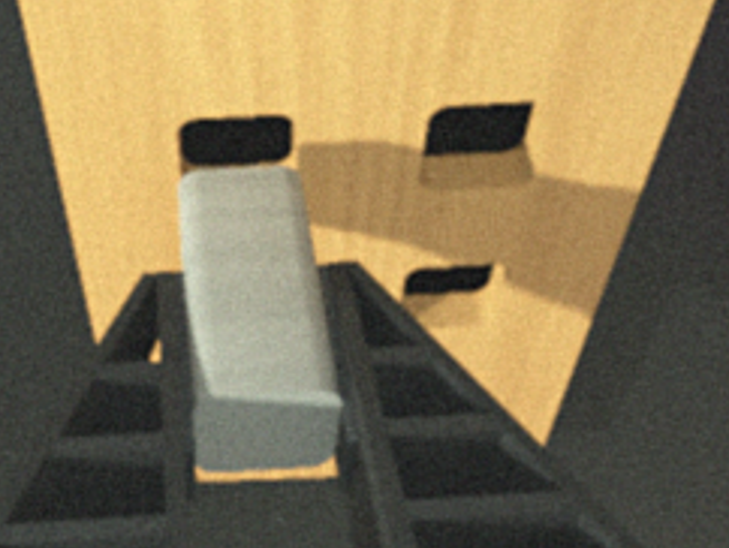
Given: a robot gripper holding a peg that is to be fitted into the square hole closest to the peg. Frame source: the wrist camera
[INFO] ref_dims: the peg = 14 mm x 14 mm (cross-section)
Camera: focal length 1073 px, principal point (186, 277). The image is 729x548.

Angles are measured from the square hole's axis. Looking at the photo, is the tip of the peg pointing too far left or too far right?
It's pointing too far left.
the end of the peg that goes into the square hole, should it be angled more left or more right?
right
